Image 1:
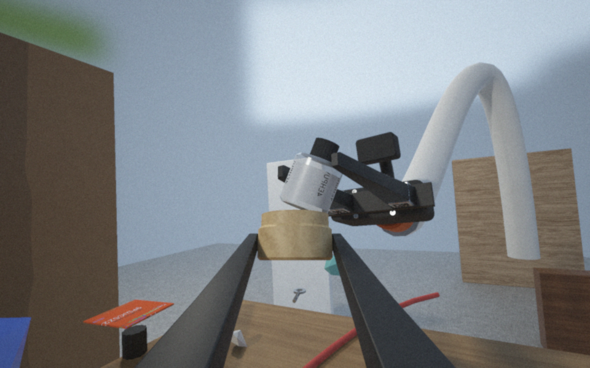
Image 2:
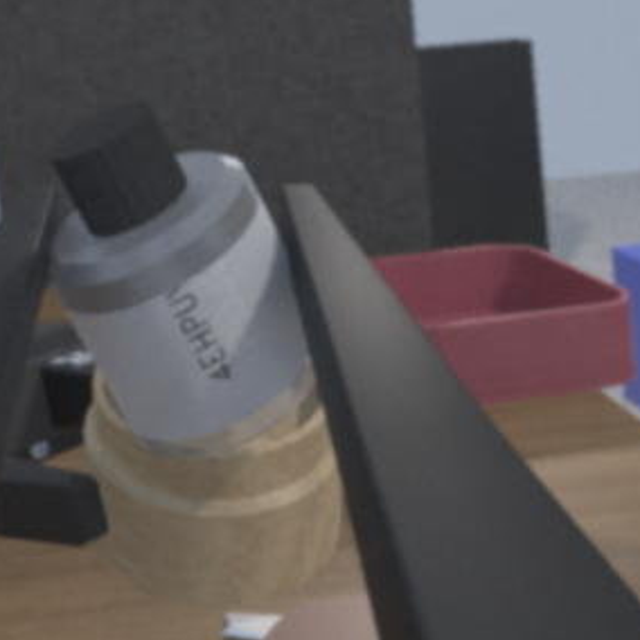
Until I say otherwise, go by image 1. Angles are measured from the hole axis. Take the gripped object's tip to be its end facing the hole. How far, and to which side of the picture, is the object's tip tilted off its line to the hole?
21° to the left
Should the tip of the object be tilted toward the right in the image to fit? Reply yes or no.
yes
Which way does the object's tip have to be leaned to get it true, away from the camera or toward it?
Toward
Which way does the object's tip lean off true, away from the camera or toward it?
Away
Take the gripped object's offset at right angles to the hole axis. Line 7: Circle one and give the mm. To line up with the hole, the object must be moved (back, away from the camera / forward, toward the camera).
Forward, toward the camera, 10.6 mm
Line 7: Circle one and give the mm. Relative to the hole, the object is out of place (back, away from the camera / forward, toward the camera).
Back, away from the camera, 10.6 mm
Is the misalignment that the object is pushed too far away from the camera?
Yes
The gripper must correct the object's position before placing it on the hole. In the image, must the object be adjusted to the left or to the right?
To the left
